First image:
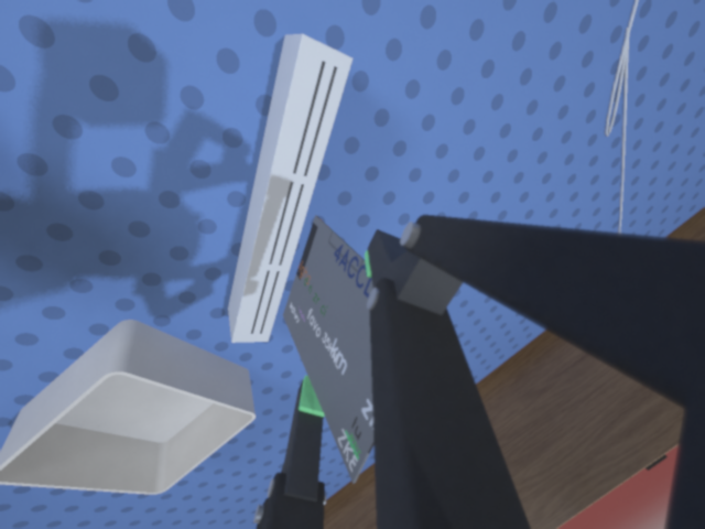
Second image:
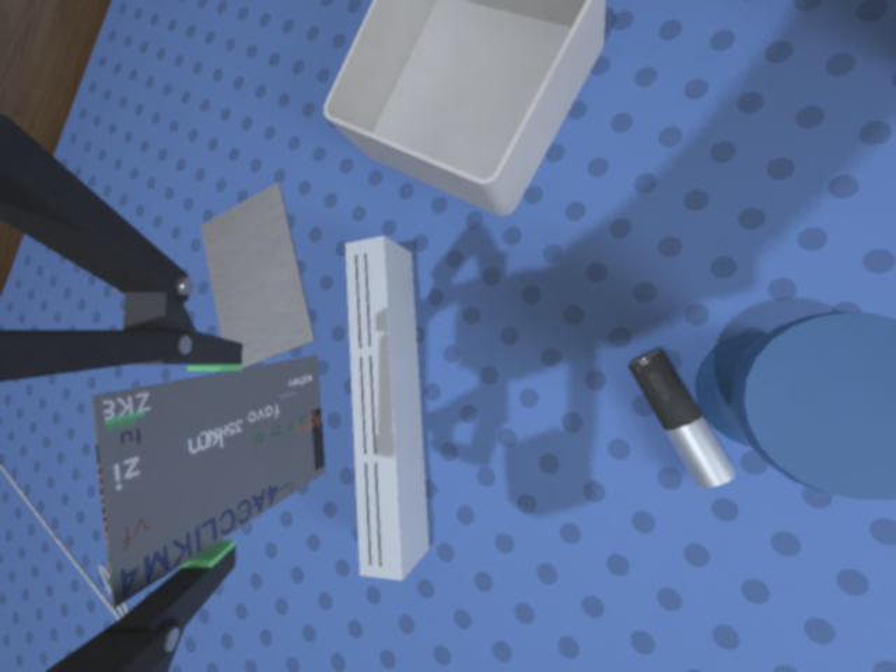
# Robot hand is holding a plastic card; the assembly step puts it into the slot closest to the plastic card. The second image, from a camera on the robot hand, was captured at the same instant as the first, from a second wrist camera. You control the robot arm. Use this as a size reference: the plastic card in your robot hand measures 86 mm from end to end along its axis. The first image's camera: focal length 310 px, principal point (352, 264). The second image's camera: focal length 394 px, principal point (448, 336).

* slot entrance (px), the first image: (280, 225)
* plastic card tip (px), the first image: (298, 267)
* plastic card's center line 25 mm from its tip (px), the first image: (315, 293)
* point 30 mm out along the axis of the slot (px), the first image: (291, 251)
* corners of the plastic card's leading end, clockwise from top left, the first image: (314, 217), (315, 218), (285, 312), (283, 312)
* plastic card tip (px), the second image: (321, 414)
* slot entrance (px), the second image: (372, 404)
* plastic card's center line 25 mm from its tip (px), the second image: (281, 430)
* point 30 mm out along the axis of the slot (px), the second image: (341, 410)
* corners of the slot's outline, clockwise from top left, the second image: (369, 356), (371, 356), (376, 453), (373, 453)
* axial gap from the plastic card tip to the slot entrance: 45.0 mm
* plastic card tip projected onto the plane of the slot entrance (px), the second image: (372, 404)
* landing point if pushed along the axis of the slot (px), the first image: (280, 225)

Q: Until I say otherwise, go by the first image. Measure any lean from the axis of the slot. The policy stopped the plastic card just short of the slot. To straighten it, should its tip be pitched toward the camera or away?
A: Its tip should be pitched toward the camera.

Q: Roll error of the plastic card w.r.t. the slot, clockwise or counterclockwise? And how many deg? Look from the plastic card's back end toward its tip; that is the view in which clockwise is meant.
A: clockwise, 3.9 degrees

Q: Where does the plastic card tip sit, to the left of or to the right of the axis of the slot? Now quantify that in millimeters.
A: right, 0.1 mm

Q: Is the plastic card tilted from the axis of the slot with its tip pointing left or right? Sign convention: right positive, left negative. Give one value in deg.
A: -4.5

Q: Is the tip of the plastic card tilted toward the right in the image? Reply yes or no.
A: no

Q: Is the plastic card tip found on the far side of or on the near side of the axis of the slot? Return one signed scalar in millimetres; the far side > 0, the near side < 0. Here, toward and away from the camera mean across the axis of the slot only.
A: 0.1
